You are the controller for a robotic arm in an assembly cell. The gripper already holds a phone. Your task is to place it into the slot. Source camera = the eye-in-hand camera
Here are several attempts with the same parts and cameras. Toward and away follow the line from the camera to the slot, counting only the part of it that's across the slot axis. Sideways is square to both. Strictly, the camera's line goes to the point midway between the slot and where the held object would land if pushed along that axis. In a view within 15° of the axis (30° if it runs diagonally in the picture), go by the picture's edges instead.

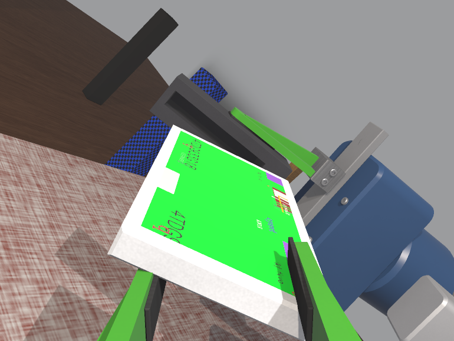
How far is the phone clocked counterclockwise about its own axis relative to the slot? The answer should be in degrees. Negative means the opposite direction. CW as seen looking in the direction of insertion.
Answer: 13
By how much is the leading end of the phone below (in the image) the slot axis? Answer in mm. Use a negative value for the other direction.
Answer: 8
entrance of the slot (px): (215, 134)
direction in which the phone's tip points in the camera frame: [-0.01, -0.24, 0.97]
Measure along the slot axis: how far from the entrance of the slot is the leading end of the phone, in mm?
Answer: Can't tell exactly when looking along the axis: probably 23 to 50 mm. A look from the side would help.

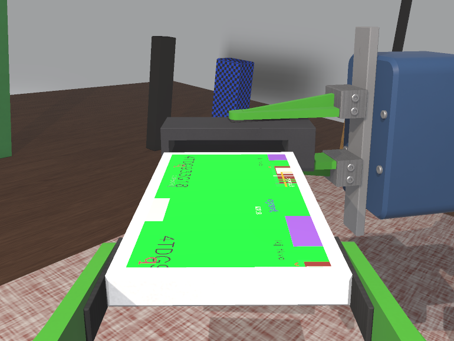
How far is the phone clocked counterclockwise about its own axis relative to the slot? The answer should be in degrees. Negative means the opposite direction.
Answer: 0
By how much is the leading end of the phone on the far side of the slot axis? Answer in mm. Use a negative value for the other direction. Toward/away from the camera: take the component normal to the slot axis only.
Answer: 0
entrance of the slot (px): (228, 148)
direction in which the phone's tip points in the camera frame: [-0.01, -0.24, 0.97]
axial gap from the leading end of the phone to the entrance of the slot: 21 mm

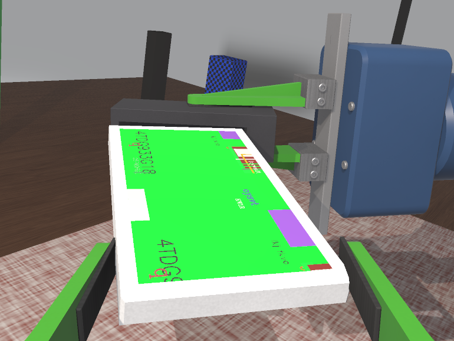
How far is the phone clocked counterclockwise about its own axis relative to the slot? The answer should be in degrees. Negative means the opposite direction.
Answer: -4
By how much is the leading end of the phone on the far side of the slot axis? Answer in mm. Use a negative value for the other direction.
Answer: -2
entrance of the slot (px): (182, 133)
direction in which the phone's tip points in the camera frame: [-0.26, -0.38, 0.89]
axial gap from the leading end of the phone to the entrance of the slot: 12 mm

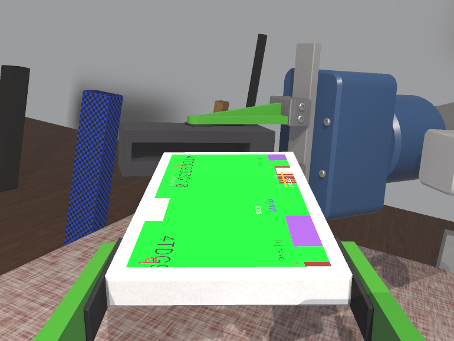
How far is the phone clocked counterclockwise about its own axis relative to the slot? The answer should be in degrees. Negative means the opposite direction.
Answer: 5
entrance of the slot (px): (193, 151)
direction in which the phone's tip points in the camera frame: [-0.01, -0.24, 0.97]
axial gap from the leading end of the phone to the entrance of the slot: 22 mm

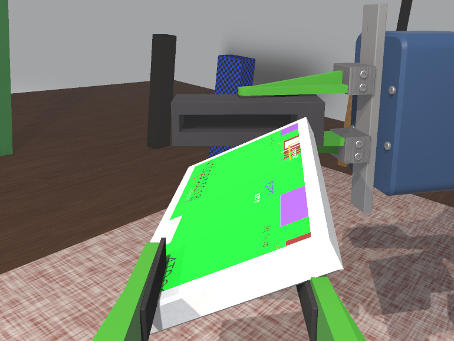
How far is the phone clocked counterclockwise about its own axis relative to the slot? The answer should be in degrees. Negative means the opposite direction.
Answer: 26
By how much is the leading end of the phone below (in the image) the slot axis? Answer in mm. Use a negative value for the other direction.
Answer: 8
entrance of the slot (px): (238, 123)
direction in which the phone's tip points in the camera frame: [0.11, -0.29, 0.95]
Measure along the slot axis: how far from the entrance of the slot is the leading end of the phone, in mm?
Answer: Can't tell exactly when looking along the axis: probably 21 to 47 mm. A look from the side would help.

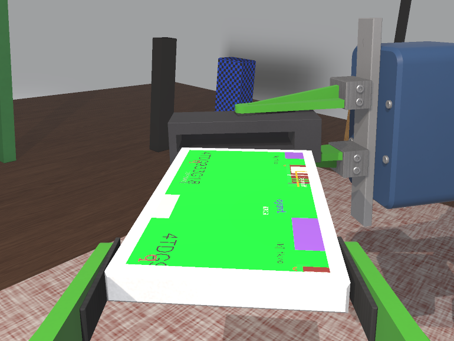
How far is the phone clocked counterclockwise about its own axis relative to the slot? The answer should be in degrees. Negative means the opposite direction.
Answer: -1
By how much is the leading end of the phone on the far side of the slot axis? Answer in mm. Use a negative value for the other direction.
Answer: 2
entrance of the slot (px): (235, 141)
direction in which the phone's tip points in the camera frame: [0.08, -0.26, 0.96]
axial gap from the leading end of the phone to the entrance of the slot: 24 mm
